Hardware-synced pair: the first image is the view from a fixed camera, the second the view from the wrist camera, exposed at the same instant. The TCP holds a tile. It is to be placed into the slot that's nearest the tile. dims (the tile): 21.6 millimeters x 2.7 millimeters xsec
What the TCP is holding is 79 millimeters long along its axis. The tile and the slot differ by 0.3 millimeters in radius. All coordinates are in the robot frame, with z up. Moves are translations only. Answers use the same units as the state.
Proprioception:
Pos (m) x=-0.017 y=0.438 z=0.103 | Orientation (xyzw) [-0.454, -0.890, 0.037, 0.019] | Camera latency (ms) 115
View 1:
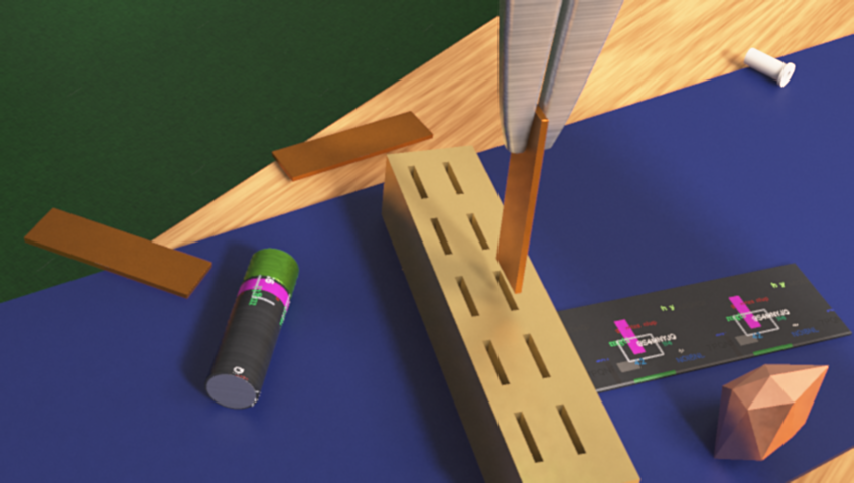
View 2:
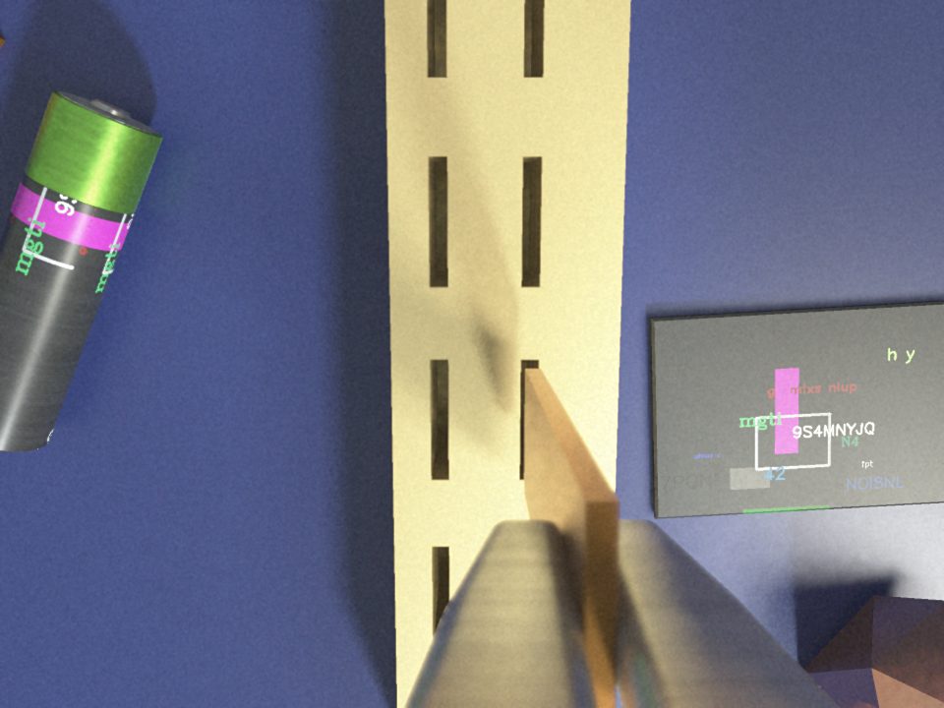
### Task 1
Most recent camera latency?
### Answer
115 ms
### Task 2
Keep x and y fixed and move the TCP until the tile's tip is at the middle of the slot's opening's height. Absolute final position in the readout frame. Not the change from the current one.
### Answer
x=-0.017 y=0.438 z=0.095
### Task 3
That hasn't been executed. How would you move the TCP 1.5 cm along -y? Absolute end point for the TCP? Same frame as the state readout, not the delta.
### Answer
x=-0.017 y=0.423 z=0.103
